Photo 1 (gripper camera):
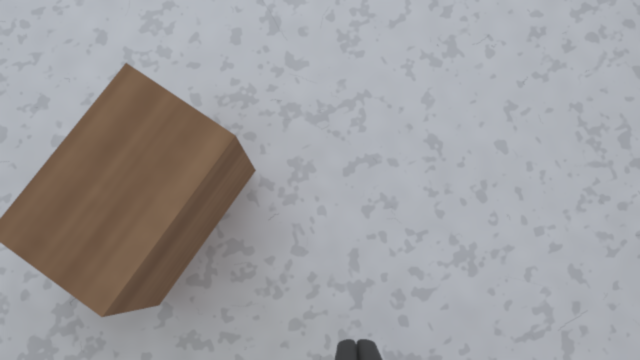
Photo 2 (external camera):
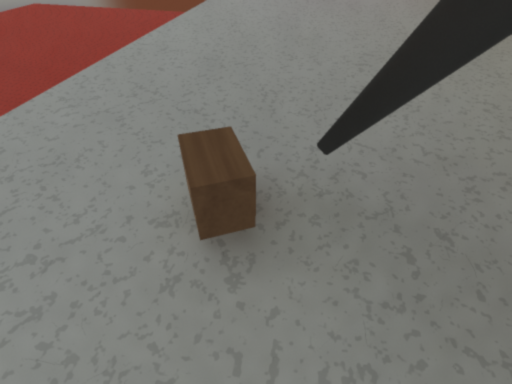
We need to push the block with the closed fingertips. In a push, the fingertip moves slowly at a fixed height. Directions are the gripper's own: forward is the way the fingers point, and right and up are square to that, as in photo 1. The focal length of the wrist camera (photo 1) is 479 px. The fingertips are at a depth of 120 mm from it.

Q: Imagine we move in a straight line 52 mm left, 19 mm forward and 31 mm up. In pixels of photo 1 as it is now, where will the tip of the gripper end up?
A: (155, 208)

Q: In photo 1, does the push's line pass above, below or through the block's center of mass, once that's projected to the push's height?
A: Through it

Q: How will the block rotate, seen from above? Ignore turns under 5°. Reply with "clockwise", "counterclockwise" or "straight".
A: straight
